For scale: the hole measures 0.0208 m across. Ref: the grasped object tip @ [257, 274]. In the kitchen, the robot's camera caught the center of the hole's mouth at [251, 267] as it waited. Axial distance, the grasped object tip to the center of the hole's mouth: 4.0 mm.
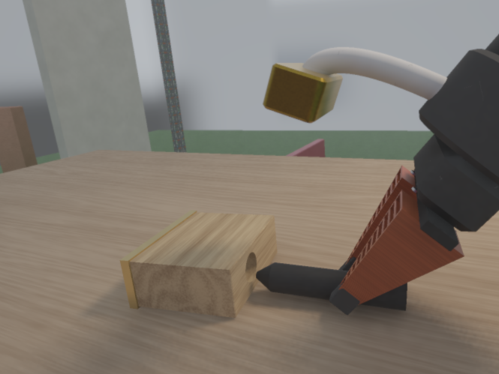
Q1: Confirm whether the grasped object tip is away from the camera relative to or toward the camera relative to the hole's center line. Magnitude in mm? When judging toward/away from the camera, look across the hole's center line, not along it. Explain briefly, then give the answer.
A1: Leading end at [257, 274], hole at [251, 267]
Gap along the axis ≈ 4.0 mm
Pushed straight in, it lands at [251, 274]
Its miss has a component of 1.0 px away from the camera
Scale that way ≈ 0.51 px/mm
Offset = 1.0 / 0.51 = 2.0 mm
So: 2.0 mm away
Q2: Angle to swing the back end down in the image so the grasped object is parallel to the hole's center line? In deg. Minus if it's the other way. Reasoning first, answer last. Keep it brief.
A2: Leading end at [257, 274]
50 mm back along its center line: [328, 284]
If it were straight, that would be at [328, 280]
The difference has a component of 3.3 px down in the image
At about 1.58 px/mm, that's 3.3 / 1.58 = 2.1 mm
Its back end leans asin(2.1 / 50) = 2° that way, so its leading end points up in the image
So: -2
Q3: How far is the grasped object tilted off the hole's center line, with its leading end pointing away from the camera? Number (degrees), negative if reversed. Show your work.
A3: If it were straight, the grasped object would be seen about 70° from end-on
It's seen about 71° from end-on
Its back end leans 71 - 70 = 1° away from the camera, so its leading end points toward the camera
So: -1
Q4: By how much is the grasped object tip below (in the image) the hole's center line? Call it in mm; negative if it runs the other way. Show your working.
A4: Leading end at [257, 274], hole at [251, 267]
Gap along the axis ≈ 4.0 mm
Pushed straight in, it lands at [251, 274]
Its miss has a component of 7.2 px down in the image
Scale that way ≈ 1.48 px/mm
Offset = 7.2 / 1.48 = 4.9 mm
So: 4.9
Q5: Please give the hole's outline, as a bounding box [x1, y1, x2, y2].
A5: [245, 252, 256, 282]
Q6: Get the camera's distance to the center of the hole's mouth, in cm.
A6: 27.0 cm
